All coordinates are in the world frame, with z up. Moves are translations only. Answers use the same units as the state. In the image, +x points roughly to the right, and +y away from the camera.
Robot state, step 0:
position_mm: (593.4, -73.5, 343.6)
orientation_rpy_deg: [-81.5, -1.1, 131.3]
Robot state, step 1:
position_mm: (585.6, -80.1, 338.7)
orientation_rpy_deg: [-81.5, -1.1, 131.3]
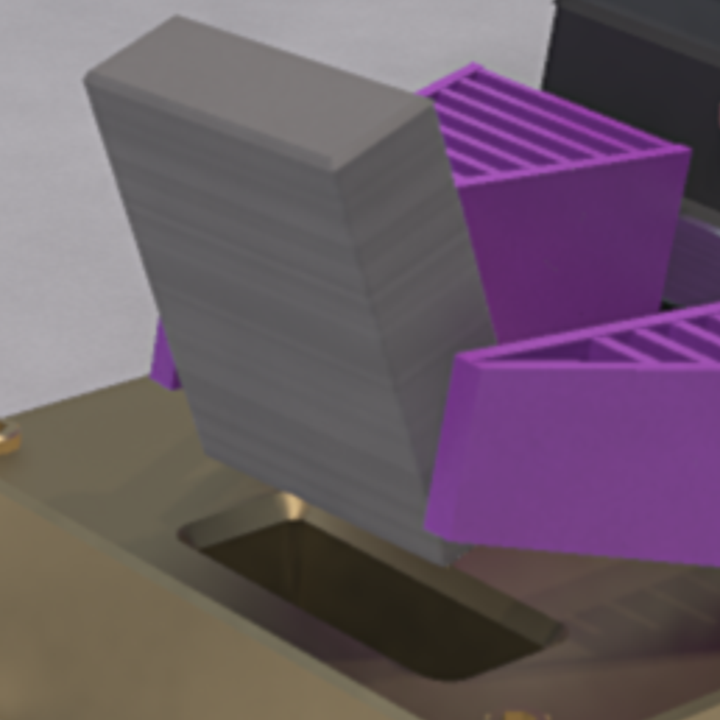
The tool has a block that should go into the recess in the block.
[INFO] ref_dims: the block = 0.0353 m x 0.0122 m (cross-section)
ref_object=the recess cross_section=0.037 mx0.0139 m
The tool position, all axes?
(585.6, -80.1, 338.7)
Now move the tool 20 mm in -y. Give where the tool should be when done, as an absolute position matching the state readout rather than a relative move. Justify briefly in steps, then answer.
Now at (585.6, -80.1, 338.7)
Move by (0.0, -20.0, 0.0)
x: 585.6 + 0.0 = 585.6
y: -80.1 - 20.0 = -100.1
z: 338.7 + 0.0 = 338.7
Answer: (585.6, -100.1, 338.7)
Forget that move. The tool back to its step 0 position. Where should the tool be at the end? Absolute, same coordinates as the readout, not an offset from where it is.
(593.4, -73.5, 343.6)
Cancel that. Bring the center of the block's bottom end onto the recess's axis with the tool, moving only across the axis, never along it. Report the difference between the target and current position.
(0.4, -0.5, 0.0)
